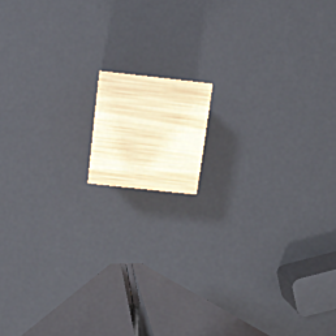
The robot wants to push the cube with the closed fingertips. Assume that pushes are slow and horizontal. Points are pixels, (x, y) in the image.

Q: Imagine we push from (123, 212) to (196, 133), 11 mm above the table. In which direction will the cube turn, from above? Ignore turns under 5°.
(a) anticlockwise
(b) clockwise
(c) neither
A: a
